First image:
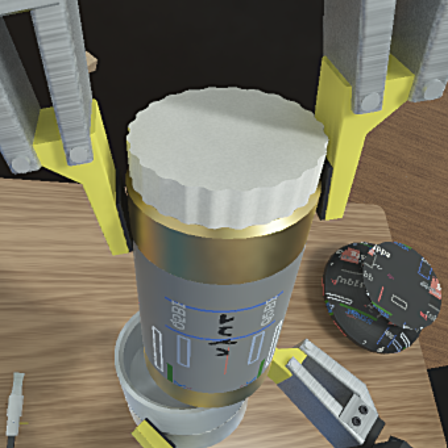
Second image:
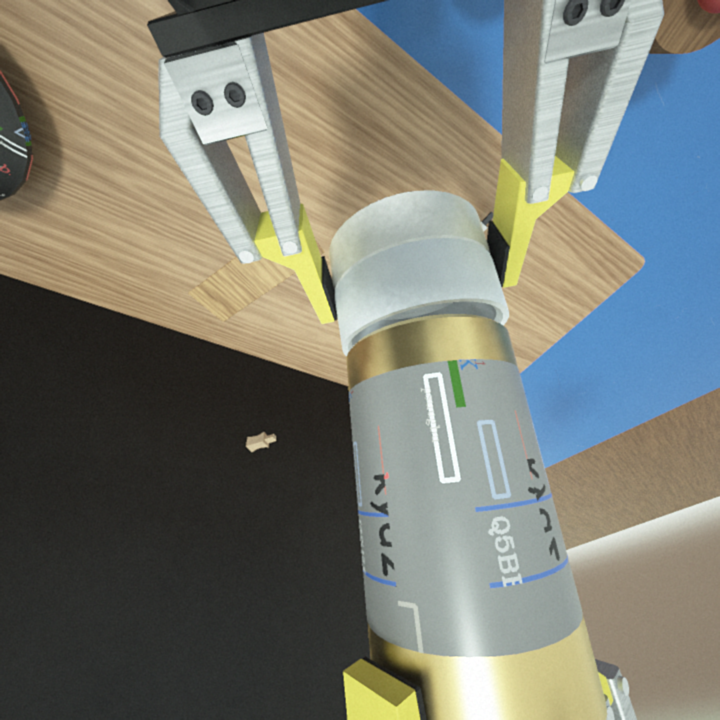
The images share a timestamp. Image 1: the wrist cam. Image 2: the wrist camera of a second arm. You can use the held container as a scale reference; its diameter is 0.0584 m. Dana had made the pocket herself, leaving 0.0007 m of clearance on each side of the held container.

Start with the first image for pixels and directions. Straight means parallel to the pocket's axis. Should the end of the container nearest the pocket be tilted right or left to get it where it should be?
right

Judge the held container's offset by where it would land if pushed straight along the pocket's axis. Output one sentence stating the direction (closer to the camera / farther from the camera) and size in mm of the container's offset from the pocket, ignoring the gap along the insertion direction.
The container is 8 mm closer to the camera.

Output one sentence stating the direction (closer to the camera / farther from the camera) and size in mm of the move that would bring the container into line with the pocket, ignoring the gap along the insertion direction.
Move it 8 mm farther from the camera.

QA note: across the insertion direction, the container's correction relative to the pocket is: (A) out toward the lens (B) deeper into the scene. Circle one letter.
B

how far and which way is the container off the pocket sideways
12 mm right

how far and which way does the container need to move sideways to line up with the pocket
12 mm left
